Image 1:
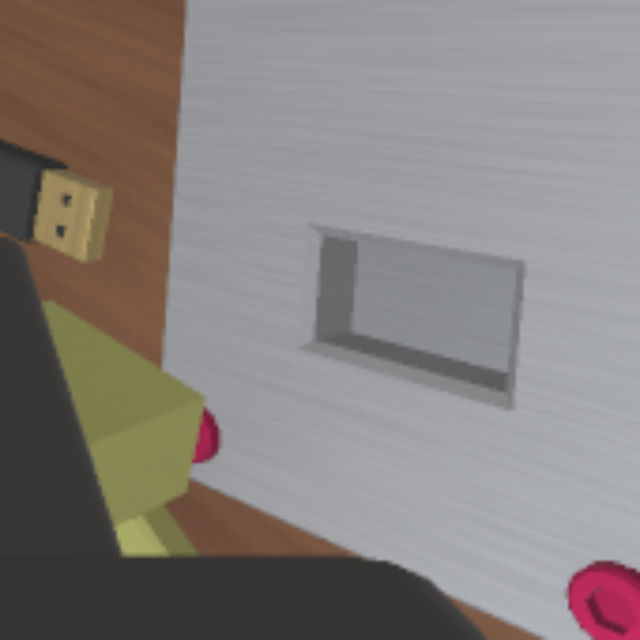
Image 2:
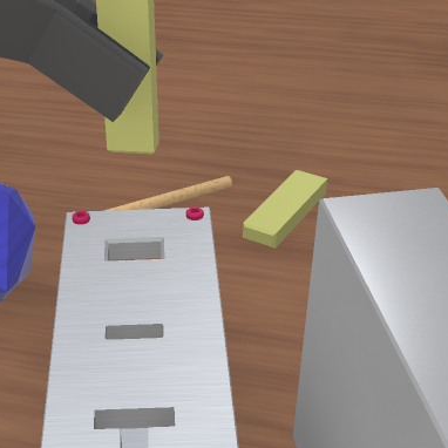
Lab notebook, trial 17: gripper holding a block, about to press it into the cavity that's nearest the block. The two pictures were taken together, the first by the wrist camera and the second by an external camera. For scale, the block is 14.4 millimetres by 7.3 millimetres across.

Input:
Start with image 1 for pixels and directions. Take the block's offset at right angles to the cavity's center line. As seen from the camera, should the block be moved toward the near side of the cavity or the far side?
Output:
near
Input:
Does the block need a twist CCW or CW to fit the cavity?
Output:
It needs a 13° twist CCW.
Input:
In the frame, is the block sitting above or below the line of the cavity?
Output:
Below
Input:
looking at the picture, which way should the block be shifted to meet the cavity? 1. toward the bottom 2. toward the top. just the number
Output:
2
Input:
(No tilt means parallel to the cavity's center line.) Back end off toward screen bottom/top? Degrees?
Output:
Toward screen bottom, 6°
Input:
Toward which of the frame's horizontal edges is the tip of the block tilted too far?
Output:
Toward the top edge
